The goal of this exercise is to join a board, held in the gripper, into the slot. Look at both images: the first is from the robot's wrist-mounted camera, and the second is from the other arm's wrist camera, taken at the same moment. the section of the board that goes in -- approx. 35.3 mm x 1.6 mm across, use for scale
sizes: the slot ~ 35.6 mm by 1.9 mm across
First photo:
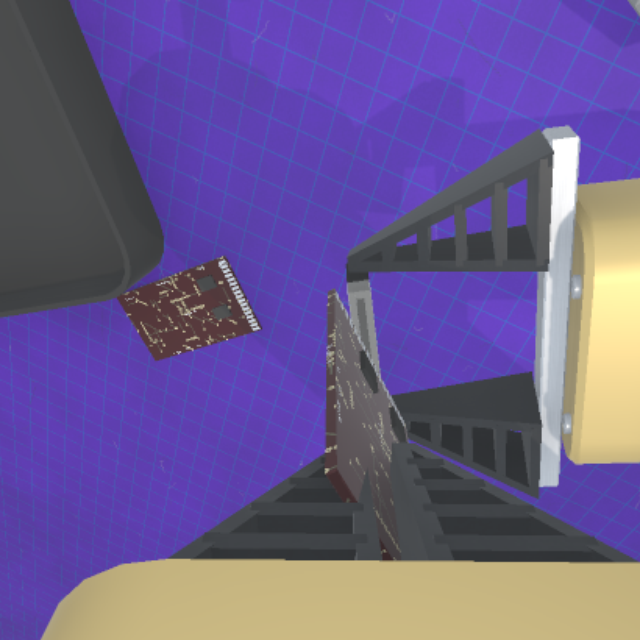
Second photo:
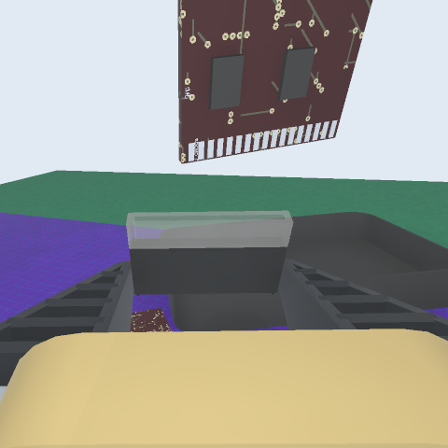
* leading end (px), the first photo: (368, 361)
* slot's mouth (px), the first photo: (368, 369)
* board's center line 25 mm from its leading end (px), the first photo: (375, 420)
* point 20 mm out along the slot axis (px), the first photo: (373, 408)
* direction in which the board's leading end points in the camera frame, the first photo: [-0.01, -0.56, 0.83]
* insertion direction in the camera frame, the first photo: [-0.01, -0.56, 0.83]
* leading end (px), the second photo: (260, 149)
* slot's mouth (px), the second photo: (209, 217)
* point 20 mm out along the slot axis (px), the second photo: (213, 134)
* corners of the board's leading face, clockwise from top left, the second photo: (178, 161), (330, 135), (335, 138), (181, 164)
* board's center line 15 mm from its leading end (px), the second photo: (271, 69)
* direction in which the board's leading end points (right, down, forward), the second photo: [0.01, 0.73, 0.68]
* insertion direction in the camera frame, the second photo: [0.01, 0.73, 0.68]
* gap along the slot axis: 17 mm
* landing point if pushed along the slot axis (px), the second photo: (250, 218)
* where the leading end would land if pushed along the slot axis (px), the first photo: (365, 331)
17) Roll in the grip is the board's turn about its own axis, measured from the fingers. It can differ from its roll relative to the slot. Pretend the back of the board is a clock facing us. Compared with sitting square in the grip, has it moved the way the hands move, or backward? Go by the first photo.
It has moved backward, 28°.
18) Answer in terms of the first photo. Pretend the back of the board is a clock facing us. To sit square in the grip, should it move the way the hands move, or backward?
It should move the way the hands move, 28°.
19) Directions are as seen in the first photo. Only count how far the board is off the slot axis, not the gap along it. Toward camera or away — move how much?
10 mm away from the camera.
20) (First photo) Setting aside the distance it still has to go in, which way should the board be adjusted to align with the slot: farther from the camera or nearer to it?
Farther
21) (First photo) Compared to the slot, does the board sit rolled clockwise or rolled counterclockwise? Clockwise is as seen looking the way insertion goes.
counterclockwise
